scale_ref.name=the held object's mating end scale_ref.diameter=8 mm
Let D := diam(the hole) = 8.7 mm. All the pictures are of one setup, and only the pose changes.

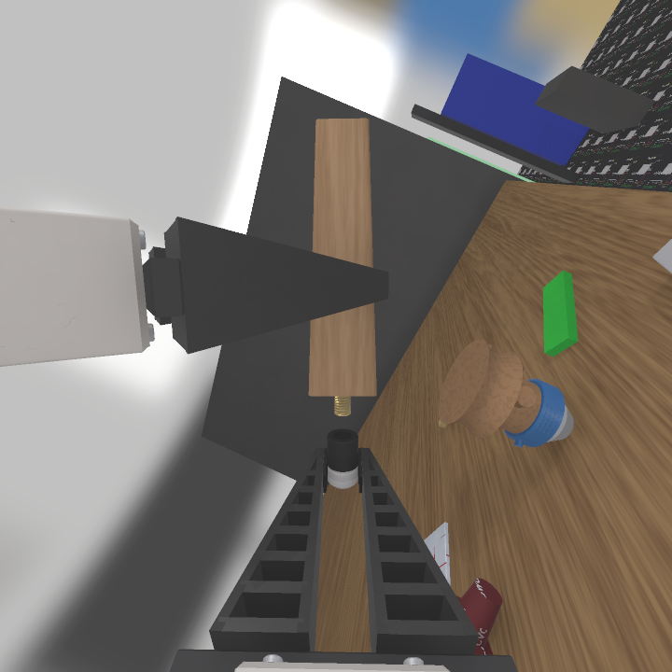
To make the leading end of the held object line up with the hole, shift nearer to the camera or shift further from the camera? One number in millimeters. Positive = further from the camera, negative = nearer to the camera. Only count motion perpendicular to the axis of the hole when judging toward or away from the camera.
0.0
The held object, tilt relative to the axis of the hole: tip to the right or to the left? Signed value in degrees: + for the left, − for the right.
0.0

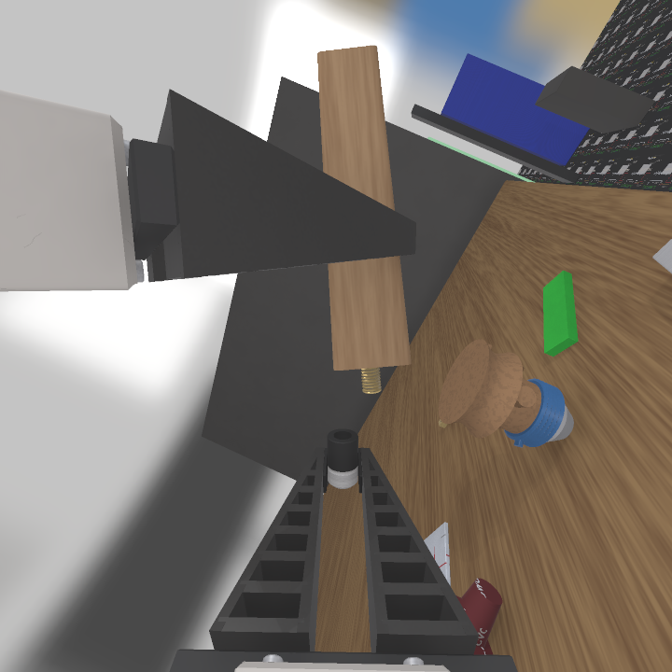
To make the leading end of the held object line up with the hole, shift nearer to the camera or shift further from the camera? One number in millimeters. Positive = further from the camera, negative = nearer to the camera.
14.1
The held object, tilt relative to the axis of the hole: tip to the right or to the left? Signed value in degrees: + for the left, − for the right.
-5.0

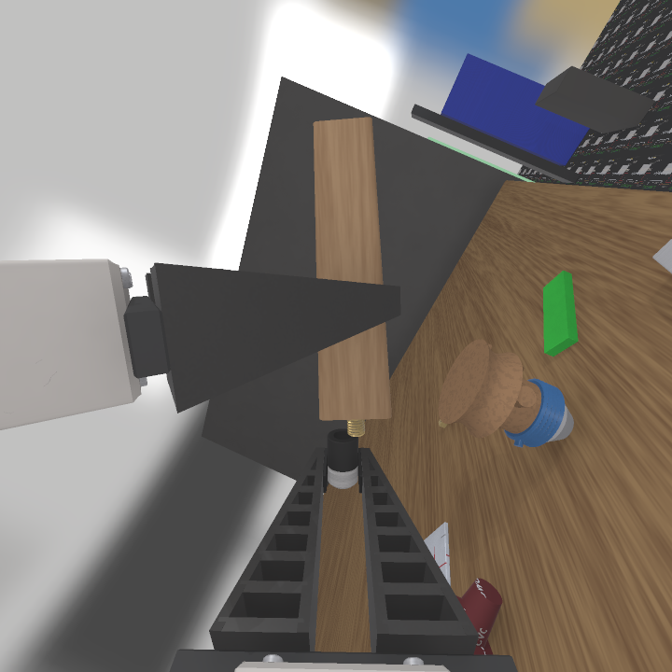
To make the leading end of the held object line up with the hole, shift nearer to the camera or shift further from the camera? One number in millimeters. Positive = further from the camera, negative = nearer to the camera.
8.2
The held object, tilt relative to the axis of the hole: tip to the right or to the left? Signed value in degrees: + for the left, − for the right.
-2.6

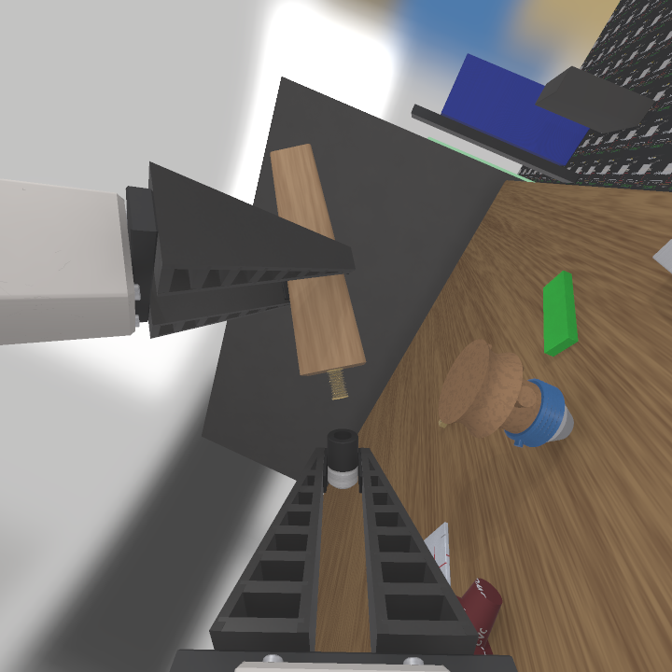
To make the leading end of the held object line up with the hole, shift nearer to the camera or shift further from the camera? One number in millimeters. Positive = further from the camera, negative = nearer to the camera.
1.4
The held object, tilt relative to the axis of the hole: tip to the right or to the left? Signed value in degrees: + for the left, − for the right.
-11.3

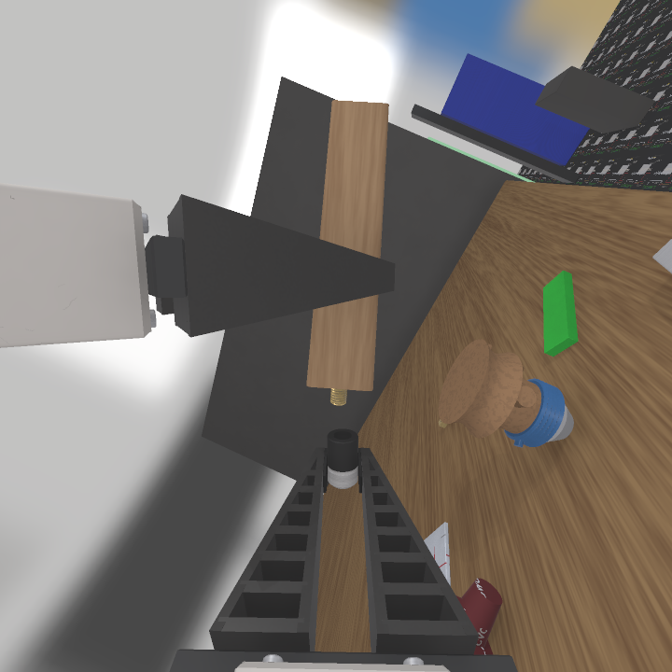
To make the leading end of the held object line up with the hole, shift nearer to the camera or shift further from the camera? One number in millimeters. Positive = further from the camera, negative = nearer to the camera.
-4.8
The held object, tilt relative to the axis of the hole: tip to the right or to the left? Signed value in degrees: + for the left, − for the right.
4.1

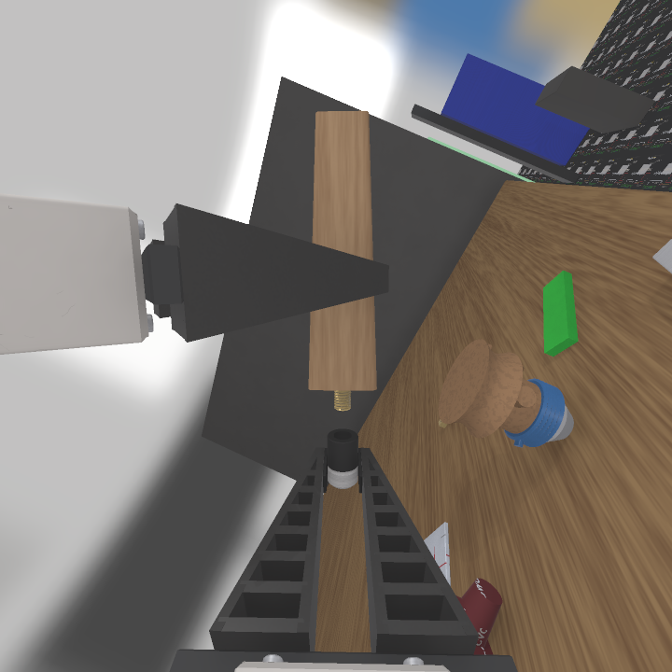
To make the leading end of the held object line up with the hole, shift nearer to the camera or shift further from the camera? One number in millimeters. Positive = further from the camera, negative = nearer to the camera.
0.0
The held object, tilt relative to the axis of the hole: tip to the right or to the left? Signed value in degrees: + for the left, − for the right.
0.0

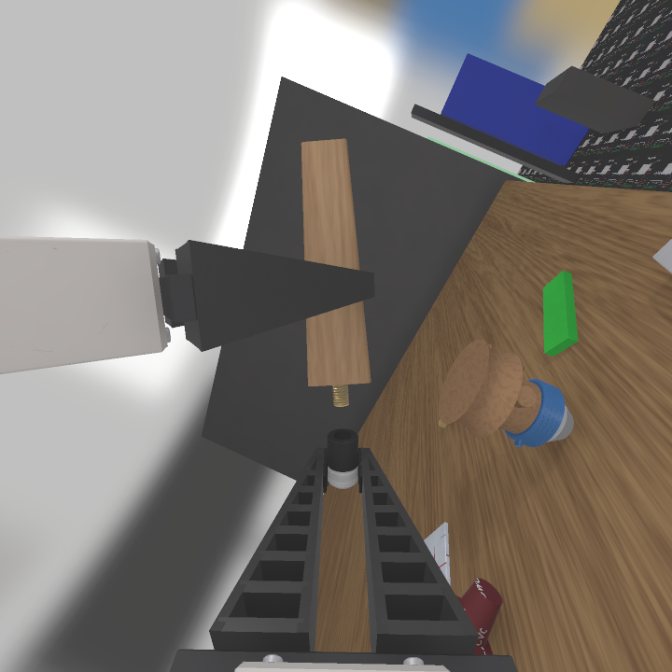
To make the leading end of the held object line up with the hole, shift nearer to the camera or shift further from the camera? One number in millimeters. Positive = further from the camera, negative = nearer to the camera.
-10.0
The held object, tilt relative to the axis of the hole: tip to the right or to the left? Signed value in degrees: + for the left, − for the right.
-3.5

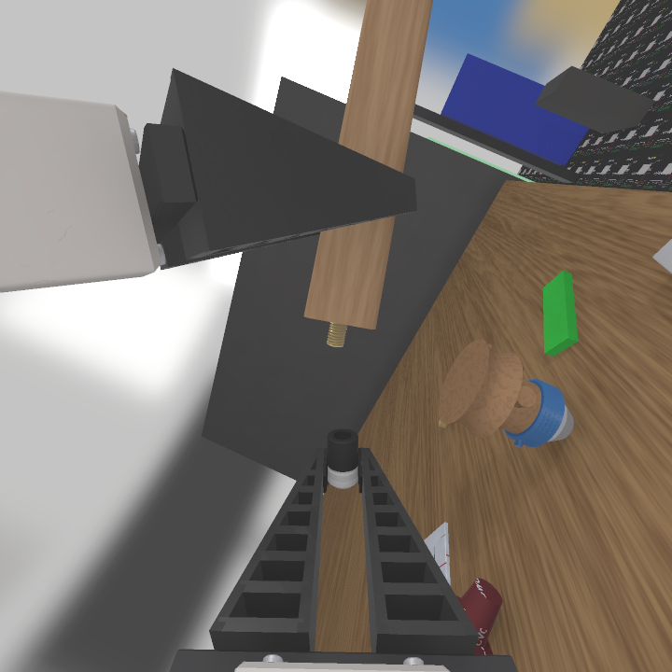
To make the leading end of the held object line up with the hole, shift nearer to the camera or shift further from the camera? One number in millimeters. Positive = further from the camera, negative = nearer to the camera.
2.5
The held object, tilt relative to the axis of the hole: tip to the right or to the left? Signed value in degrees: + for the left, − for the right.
10.5
